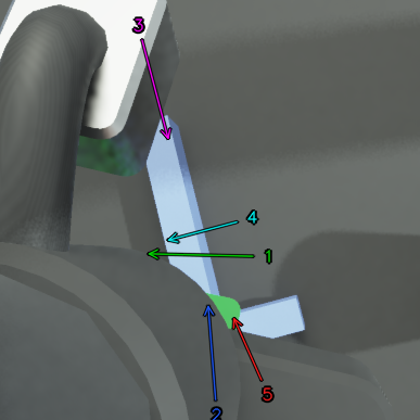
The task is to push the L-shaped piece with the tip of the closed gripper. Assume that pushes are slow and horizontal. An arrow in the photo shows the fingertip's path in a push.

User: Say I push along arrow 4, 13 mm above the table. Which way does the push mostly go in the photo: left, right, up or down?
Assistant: left

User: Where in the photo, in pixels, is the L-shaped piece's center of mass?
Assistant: (204, 256)

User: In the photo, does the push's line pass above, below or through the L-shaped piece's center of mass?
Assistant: Above it

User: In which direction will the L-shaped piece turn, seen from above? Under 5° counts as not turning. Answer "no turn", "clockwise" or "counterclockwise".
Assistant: counterclockwise
